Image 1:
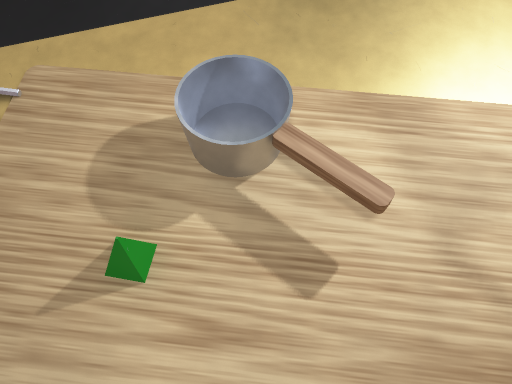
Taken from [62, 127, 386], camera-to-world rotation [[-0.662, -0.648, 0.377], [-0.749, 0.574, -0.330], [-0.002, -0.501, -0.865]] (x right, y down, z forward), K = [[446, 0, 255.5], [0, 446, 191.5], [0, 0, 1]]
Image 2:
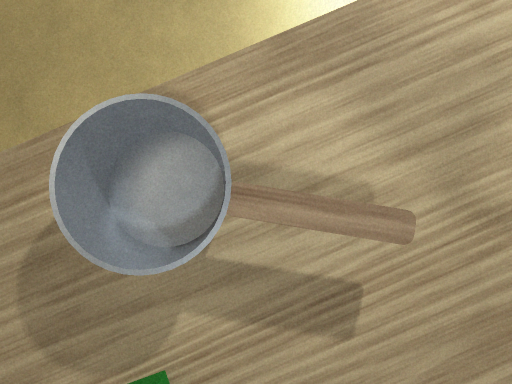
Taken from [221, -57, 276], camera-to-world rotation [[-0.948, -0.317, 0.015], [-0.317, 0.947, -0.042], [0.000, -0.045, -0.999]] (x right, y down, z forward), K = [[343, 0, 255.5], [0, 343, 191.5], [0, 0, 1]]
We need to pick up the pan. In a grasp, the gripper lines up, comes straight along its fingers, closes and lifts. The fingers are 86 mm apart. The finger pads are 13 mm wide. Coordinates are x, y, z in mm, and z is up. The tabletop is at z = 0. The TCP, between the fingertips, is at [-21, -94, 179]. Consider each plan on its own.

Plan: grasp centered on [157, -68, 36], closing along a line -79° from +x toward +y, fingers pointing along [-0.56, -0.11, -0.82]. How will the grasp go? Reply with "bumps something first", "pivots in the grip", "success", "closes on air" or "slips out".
pivots in the grip

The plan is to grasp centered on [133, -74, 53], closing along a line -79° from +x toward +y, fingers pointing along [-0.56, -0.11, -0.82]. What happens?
It swings in the fingers, since they grip too far from its center of mass.
